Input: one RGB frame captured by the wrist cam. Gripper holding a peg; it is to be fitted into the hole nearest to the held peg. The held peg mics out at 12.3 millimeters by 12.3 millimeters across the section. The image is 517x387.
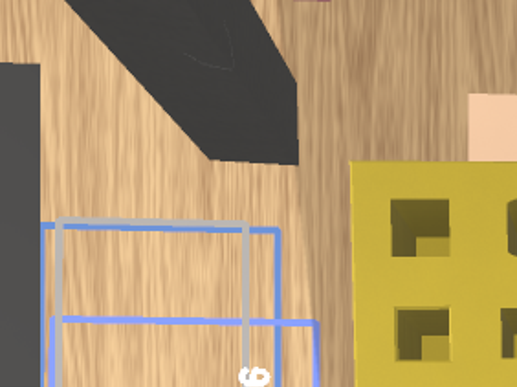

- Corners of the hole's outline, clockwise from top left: [396, 308], [448, 308], [449, 359], [397, 359]
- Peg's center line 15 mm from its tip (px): [204, 53]

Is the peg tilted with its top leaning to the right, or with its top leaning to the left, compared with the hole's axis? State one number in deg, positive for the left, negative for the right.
-6

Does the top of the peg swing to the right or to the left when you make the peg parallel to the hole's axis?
Left
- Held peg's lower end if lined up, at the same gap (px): [251, 147]
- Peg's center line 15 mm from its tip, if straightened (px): [191, 49]

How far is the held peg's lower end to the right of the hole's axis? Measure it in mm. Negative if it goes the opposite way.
0.5

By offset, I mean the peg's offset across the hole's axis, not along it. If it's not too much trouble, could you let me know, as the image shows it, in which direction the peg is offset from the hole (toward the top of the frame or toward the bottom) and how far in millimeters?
Toward the top of the frame, 3.5 mm

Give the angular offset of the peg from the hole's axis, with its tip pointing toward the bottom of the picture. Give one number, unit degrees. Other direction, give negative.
-1
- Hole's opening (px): [422, 334]

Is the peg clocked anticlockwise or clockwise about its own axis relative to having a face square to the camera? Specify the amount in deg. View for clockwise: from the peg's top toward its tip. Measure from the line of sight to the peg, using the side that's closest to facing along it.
34 deg clockwise
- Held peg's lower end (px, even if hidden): [255, 124]
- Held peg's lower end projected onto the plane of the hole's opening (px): [424, 321]
